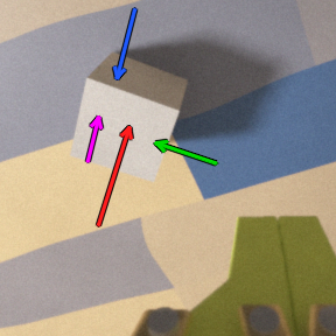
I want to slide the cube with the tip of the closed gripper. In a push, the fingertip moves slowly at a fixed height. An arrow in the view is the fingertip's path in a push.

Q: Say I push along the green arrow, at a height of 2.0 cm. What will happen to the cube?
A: It slides, and turns clockwise by about 15° (seen from above).

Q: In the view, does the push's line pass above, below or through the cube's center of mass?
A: Below it

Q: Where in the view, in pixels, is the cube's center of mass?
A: (132, 115)

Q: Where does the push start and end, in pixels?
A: From (215, 163) to (156, 143)
